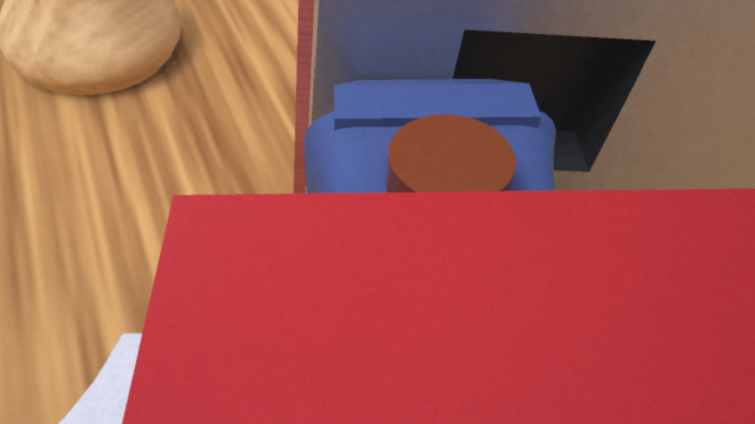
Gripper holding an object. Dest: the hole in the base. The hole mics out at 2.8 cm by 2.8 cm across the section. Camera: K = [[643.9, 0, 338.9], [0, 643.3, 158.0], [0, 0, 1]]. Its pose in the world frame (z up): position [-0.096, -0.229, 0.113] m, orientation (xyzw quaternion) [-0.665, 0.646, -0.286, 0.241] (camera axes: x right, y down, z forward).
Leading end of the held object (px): [418, 127]
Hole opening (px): [533, 108]
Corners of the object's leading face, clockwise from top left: [359, 79], [489, 78], [470, 169], [356, 170]
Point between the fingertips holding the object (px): [452, 365]
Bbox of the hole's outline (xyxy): [430, 29, 656, 172]
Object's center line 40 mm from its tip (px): [453, 354]
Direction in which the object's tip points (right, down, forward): [-0.02, -0.70, 0.71]
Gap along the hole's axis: 0.6 mm
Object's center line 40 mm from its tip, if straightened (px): [447, 359]
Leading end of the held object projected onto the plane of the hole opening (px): [418, 124]
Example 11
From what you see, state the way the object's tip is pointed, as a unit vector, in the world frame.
[1.00, 0.01, -0.03]
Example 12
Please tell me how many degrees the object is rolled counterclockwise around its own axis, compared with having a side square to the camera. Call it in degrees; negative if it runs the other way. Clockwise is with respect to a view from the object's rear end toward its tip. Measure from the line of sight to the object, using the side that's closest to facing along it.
-11
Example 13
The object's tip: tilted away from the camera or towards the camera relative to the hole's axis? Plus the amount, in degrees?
Away, 1°
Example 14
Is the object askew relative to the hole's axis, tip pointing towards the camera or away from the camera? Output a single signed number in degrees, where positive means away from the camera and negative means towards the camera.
1
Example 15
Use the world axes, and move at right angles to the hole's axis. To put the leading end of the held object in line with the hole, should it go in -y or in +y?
-y
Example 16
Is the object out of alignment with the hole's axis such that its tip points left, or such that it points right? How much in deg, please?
Left, 1°
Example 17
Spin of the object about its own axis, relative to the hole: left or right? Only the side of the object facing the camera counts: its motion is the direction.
Left
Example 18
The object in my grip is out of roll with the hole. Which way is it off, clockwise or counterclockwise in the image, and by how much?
Counterclockwise, by 4°.
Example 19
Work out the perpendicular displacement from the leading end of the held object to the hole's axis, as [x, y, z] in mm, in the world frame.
[0.0, -17.6, 4.8]
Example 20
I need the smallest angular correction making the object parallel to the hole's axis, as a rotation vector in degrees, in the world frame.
[0, -2, -1]
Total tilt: 2°
